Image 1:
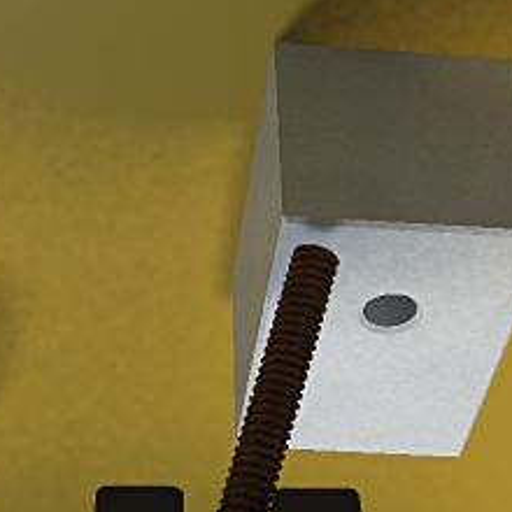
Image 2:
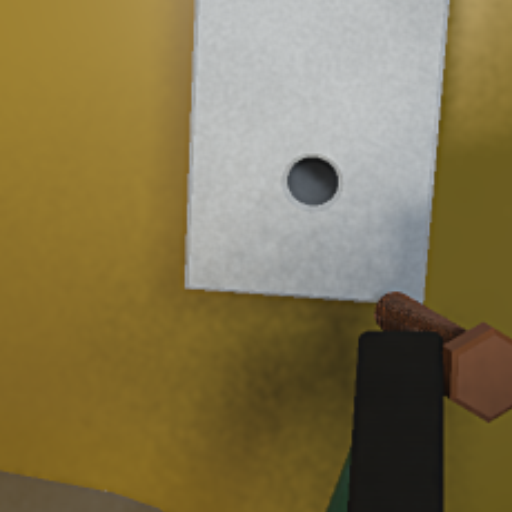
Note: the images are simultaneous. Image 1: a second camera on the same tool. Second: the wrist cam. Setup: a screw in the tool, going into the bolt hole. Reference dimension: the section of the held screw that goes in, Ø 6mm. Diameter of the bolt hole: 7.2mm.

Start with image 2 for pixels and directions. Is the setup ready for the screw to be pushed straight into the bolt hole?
Not yet. Swing the screw's back end 14.0 degrees to the left and 14.7 degrees away from the viewer, pivoting on its tip. Shift the screw 13.9 mm to the left and 15.5 mm toward the viewer. Then slide it straight in.
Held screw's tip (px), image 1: [316, 255]
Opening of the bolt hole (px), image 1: [390, 314]
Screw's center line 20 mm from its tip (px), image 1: [274, 401]
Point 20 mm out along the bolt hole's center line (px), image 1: [404, 440]
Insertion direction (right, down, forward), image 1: [0.00, -0.79, 0.62]
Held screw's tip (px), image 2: [394, 311]
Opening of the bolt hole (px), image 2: [312, 182]
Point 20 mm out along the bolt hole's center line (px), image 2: [300, 230]
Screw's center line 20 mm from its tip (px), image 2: [434, 338]
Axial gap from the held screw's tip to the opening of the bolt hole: 4.6 mm
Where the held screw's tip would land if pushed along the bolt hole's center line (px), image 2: [394, 299]
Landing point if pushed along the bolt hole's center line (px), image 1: [314, 226]
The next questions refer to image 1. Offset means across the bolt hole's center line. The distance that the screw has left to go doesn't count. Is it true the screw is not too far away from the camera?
Yes
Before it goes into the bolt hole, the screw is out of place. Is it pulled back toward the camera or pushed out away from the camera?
Pulled back
